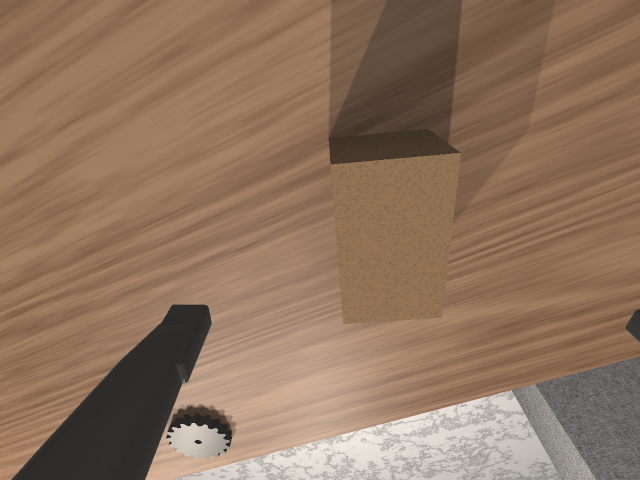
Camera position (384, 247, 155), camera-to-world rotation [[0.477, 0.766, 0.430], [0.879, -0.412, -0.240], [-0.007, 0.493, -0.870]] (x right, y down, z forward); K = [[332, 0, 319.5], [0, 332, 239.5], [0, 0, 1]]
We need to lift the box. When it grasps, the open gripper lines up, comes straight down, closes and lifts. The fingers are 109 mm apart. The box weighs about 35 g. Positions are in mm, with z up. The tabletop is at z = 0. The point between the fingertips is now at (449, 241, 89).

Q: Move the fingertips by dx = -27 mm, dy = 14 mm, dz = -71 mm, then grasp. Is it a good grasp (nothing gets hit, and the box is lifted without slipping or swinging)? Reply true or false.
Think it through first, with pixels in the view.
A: Open fingertips: (250, 135) and (521, 138)
Their height above the table: 18 mm
Way in: clear.
The fingers overlap it by 23 mm from their tips.
They meet a corner or a slope.
That's too steep for friction to hold.
Answer: false
